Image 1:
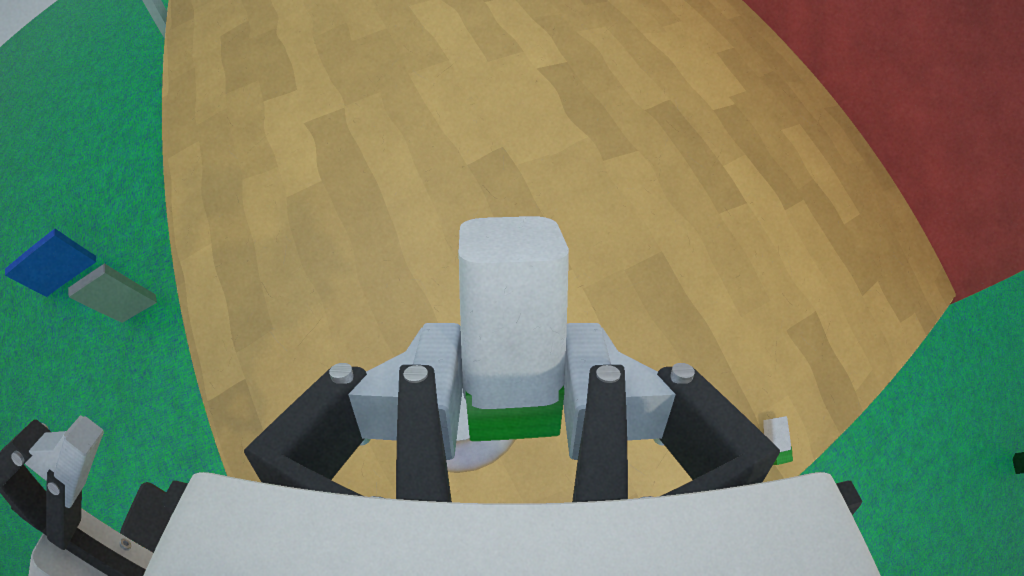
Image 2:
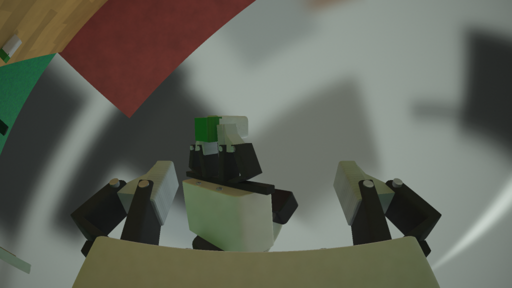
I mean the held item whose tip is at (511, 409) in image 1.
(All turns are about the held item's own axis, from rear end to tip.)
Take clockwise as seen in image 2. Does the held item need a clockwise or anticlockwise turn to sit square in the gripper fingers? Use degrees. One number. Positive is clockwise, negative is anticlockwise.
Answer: -5
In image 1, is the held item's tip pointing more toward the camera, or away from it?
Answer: Away
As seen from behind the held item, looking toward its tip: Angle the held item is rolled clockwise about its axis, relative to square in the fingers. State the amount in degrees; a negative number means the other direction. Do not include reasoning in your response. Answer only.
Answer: -5
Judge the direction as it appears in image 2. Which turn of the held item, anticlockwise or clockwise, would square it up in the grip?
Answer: Anticlockwise
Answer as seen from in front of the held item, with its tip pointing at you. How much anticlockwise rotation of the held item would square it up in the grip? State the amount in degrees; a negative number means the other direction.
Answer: 5
